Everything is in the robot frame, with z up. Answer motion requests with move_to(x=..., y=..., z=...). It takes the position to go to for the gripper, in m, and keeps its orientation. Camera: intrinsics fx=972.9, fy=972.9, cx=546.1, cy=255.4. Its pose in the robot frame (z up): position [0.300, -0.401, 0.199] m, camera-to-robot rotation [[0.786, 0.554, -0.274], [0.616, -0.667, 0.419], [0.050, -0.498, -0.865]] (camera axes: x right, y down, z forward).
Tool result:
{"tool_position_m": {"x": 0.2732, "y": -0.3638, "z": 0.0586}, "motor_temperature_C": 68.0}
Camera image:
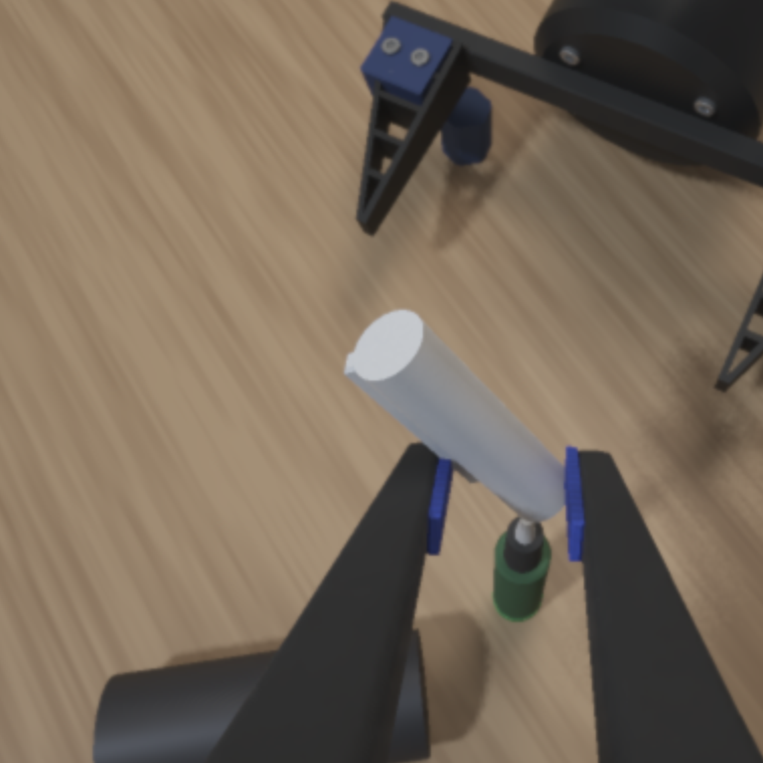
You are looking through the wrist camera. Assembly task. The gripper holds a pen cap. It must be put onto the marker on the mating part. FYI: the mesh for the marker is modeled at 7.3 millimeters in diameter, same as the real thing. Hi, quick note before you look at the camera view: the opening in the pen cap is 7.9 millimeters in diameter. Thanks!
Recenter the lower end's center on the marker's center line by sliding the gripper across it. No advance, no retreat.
move_to(x=0.2717, y=-0.3647, z=0.0586)
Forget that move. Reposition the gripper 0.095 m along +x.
move_to(x=0.3682, y=-0.3638, z=0.0586)
